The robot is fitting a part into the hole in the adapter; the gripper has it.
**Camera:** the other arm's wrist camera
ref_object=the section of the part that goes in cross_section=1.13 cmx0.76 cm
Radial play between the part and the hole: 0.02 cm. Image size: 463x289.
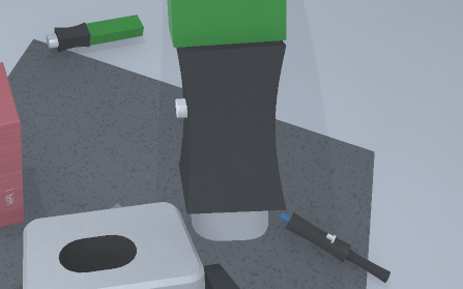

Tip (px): [229, 225]
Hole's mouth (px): [97, 252]
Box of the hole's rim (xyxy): [59, 234, 136, 272]
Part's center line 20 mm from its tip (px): [226, 103]
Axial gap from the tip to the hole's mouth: 1 mm
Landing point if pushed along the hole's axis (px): [229, 232]
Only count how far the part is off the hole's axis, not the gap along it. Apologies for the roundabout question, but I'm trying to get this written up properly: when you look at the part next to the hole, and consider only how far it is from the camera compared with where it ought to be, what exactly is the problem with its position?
It's too far from the camera
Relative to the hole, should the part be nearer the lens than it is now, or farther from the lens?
Nearer
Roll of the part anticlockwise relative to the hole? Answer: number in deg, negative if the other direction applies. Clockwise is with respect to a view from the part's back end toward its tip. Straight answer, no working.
-9
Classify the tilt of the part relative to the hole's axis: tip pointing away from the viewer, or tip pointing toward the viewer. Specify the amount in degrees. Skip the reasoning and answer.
0°
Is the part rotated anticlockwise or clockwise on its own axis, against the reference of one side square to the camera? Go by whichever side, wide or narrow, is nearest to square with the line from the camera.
Anticlockwise
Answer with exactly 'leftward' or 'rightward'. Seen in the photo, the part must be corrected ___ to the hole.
leftward
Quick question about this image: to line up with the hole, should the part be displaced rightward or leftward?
It should be displaced leftward.
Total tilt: 0°
